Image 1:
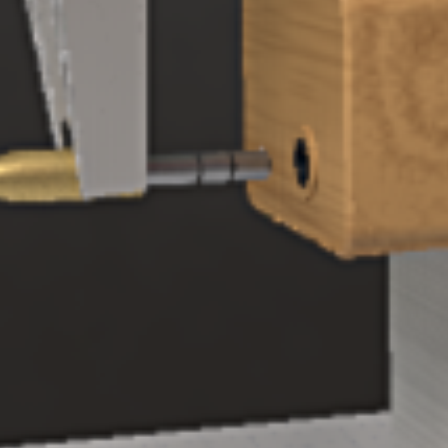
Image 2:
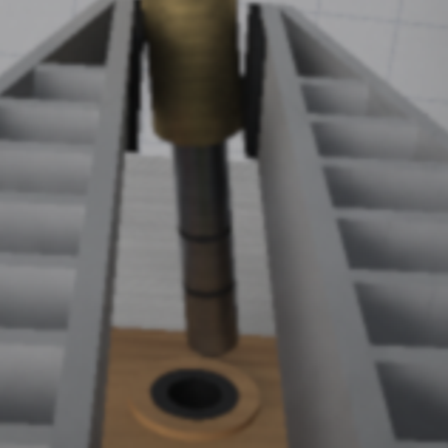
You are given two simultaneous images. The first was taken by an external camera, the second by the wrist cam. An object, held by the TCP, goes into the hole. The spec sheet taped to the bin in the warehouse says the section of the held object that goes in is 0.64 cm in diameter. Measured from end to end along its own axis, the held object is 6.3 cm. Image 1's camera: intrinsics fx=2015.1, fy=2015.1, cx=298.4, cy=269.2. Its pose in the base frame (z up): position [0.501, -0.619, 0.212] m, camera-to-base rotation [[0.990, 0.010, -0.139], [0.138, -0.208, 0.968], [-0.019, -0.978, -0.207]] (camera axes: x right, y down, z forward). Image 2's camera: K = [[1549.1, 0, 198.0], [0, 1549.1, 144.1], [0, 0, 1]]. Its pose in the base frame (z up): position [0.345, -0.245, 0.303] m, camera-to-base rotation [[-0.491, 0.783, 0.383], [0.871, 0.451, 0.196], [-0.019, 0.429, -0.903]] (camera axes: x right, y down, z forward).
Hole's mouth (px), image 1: (301, 163)
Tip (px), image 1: (268, 164)
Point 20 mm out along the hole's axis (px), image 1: (212, 169)
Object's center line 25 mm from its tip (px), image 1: (159, 169)
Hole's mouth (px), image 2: (194, 393)
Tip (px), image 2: (213, 346)
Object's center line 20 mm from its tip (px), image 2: (203, 202)
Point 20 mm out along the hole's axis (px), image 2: (204, 251)
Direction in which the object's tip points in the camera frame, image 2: [0.06, 0.89, 0.46]
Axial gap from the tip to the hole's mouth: 0.007 m
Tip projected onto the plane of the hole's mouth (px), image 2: (210, 394)
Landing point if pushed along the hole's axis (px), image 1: (299, 162)
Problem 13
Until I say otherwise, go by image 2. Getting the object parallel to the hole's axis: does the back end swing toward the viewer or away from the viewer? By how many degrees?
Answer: 2 degrees away
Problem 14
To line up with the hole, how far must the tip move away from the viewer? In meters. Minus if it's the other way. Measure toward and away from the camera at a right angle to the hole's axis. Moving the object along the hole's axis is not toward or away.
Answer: 0.000
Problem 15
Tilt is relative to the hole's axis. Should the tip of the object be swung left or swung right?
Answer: It should be swung left.
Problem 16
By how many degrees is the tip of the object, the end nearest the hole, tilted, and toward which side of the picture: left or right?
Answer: 7° to the right
